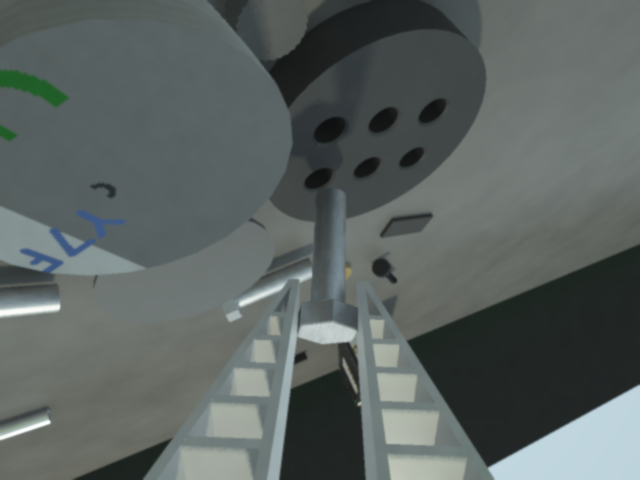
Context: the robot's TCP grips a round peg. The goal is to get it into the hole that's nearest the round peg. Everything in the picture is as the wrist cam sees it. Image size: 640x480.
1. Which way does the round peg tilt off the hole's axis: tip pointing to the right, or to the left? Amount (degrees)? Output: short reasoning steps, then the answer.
Tip at (330, 197)
50 mm back along its center line: (327, 305)
If it were straight, that would be at (385, 295)
The difference has a component of 55.2 px to the left
At about 2.66 px/mm, that's 55.2 / 2.66 = 20.8 mm
Its rear end leans asin(20.8 / 50) = 25° that way, so its tip points to the right
Answer: 25 degrees right
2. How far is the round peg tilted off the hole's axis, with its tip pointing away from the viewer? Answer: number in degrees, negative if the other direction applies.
9
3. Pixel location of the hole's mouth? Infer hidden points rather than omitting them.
(319, 180)
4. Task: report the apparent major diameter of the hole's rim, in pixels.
30
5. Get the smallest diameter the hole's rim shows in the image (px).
17
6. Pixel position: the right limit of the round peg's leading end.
(345, 194)
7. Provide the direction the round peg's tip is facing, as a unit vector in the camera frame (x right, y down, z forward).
[0.04, -0.85, 0.52]
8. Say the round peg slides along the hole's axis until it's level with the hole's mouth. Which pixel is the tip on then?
(319, 177)
